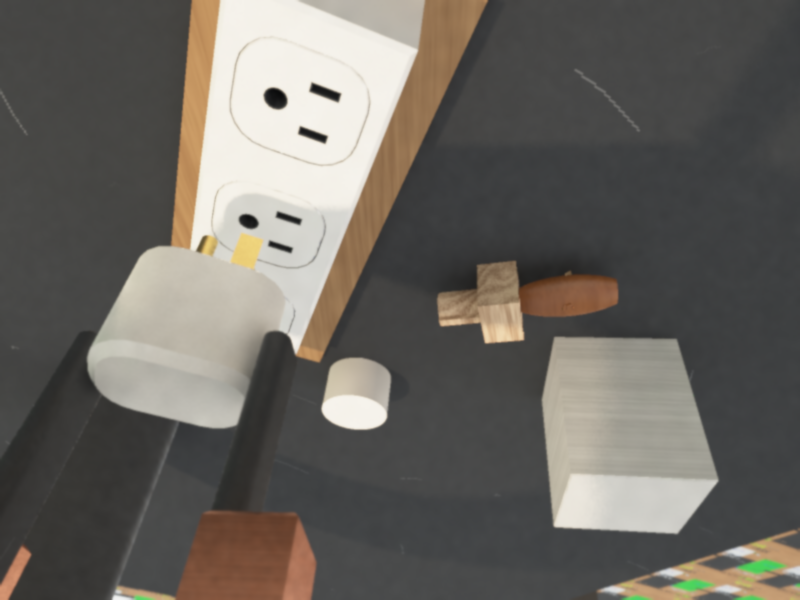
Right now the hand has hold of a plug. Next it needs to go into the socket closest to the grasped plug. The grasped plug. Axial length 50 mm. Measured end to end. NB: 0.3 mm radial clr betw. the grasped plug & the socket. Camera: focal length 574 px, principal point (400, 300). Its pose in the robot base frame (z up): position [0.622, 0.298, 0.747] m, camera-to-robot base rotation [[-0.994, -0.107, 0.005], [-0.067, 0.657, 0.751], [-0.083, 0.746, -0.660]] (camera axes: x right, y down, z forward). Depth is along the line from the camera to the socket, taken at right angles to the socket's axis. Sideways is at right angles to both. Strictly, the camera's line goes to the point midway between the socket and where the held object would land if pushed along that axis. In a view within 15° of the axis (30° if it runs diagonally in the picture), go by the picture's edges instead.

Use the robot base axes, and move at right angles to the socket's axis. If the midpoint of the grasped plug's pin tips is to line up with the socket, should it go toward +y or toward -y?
+y
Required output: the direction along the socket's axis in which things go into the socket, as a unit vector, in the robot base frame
[0.00, 0.00, -1.00]
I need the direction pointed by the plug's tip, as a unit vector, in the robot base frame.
[0.01, 0.02, -1.00]
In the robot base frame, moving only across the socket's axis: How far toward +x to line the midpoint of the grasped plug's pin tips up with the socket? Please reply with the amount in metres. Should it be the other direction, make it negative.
-0.008
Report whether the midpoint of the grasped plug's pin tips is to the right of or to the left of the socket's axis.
Left
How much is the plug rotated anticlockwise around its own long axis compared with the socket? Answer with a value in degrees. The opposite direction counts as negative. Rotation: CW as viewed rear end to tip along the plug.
-1.1
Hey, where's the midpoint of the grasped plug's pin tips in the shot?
(230, 246)
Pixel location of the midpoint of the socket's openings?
(267, 227)
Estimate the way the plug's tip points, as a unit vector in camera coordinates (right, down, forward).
[0.07, -0.74, 0.67]
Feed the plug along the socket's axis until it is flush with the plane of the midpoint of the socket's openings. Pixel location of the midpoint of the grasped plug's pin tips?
(241, 220)
